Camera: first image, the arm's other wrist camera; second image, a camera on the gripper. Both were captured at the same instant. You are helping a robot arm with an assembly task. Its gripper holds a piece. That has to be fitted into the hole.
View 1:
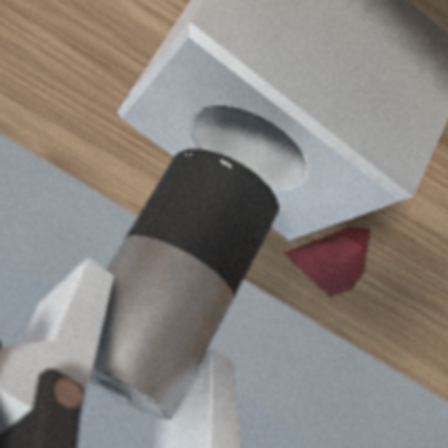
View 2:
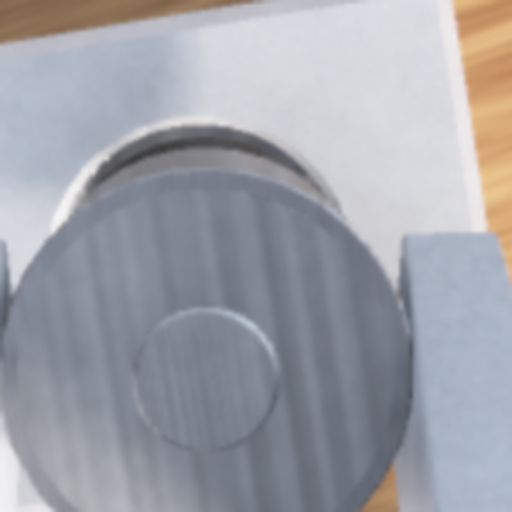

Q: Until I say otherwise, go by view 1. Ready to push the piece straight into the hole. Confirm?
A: Yes. It's lined up and straight, so slide it straight in.
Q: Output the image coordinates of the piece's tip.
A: (225, 186)
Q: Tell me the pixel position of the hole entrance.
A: (246, 151)
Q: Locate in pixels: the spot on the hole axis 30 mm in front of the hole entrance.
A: (185, 261)
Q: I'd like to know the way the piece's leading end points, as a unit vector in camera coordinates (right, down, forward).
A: [0.47, -0.82, 0.31]
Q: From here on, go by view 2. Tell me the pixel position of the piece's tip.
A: (204, 283)
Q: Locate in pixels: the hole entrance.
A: (200, 270)
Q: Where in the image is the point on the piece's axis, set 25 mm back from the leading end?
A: (205, 322)
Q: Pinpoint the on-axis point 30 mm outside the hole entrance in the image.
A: (199, 312)
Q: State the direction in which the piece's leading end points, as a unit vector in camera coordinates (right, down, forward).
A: [0.02, -0.07, 1.00]
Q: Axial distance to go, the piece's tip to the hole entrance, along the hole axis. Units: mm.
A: 10.4 mm
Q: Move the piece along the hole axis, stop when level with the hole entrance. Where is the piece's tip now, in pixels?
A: (204, 270)
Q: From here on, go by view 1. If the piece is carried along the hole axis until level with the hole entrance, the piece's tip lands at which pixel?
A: (245, 149)
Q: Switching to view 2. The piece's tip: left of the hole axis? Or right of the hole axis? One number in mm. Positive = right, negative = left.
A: +0.4
